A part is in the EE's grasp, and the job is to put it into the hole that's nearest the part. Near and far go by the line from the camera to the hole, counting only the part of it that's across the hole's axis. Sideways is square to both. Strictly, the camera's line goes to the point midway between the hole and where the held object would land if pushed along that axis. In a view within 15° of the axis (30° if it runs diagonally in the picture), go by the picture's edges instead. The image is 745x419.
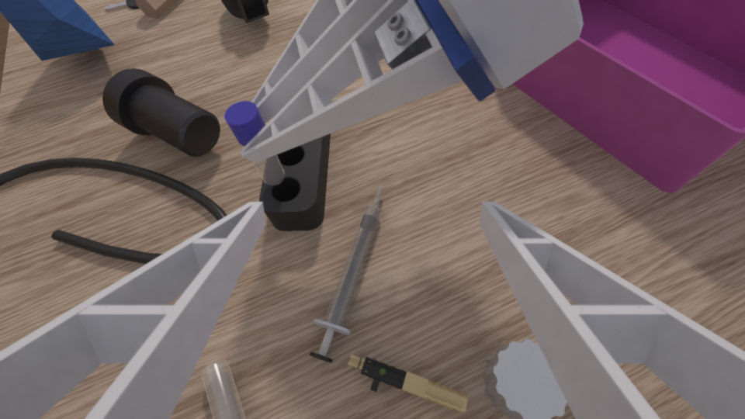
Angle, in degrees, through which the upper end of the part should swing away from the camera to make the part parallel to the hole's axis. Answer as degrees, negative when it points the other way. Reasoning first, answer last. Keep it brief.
Bottom at [274, 177]
30 mm back along its center line: [255, 140]
If it were straight, that would be at [256, 142]
The difference has a component of 1.7 px away from the camera
At about 1.52 px/mm, that's 1.7 / 1.52 = 1.1 mm
Its upper end leans asin(1.1 / 30) = 2° that way, so its bottom points toward the camera
Answer: -2
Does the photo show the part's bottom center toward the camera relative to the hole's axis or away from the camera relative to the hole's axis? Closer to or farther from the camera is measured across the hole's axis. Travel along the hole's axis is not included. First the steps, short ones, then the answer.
Bottom at [274, 177], hole at [285, 189]
Gap along the axis ≈ 5.2 mm
Pushed straight in, it lands at [277, 182]
Its miss has a component of 9.8 px away from the camera
Scale that way ≈ 1.42 px/mm
Offset = 9.8 / 1.42 = 6.9 mm
Answer: away
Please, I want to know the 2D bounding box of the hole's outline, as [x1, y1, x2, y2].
[271, 177, 299, 201]
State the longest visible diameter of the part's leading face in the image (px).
20 px
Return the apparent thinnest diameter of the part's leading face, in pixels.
15 px
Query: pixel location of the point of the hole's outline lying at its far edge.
[280, 179]
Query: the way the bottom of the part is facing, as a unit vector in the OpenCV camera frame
[0.08, 0.52, 0.85]
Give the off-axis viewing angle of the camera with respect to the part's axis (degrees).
41°
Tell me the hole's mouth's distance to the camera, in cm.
20.9 cm
